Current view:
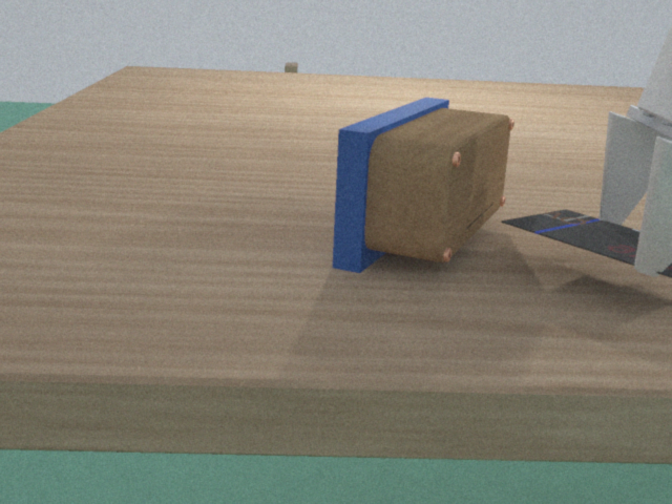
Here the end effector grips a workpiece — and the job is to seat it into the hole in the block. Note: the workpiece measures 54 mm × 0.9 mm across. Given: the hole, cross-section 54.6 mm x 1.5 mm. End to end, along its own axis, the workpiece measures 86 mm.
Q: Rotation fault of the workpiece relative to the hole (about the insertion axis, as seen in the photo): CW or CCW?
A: CW
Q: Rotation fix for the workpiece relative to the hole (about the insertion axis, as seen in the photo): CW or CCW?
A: CCW
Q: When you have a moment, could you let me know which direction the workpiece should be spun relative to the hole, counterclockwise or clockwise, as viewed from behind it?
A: Counterclockwise
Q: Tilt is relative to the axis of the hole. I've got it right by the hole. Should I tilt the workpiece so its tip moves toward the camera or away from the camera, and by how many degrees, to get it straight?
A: Tip toward the camera, 24°
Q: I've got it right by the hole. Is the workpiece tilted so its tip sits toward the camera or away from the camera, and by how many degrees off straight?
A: Tip away from the camera, 24°
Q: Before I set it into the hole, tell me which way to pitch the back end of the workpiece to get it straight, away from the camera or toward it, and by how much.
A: Away from the camera by 24°
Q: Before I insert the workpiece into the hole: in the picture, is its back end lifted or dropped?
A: Dropped
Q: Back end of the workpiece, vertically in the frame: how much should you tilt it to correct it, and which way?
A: 7°, up
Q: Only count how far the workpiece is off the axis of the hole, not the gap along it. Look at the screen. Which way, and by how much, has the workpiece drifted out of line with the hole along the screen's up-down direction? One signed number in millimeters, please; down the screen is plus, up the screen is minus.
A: -4.7 mm
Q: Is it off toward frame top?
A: Yes
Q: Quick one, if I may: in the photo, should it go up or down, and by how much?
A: Down, 4.7 mm
